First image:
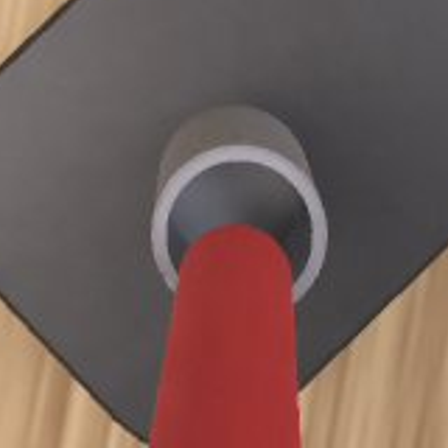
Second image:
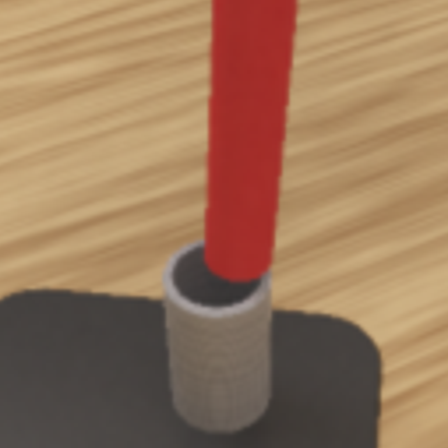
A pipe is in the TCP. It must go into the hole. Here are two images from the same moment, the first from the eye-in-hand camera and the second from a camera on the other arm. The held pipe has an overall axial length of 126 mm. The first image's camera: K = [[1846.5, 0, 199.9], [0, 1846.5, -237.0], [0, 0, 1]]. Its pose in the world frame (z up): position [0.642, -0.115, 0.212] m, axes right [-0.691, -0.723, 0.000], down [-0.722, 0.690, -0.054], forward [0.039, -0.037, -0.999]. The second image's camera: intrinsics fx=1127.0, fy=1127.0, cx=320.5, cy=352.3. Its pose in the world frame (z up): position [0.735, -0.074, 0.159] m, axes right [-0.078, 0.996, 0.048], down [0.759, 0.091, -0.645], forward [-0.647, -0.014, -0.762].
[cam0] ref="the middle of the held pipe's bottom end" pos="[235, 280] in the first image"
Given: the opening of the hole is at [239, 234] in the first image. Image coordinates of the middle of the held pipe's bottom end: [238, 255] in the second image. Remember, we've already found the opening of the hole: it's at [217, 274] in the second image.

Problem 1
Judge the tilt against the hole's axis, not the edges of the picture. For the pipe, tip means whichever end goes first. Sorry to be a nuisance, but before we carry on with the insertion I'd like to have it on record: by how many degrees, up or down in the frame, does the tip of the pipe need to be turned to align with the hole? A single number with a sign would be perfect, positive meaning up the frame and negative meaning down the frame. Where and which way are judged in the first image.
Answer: -2.3°
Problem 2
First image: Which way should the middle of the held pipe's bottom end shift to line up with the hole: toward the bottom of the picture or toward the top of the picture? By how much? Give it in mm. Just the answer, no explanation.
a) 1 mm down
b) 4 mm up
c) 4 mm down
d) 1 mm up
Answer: b
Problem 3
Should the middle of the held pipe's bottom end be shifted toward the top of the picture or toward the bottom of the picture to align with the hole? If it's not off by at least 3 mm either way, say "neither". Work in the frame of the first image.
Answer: up
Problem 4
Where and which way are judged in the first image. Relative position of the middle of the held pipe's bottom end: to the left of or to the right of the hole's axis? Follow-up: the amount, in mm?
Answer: 0 mm
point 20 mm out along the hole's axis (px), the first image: [244, 281]
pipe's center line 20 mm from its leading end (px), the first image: [231, 344]
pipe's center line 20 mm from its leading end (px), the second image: [245, 155]
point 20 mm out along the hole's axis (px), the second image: [214, 176]
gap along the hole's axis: 2 mm
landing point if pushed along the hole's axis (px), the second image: [238, 264]
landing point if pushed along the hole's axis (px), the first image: [234, 276]
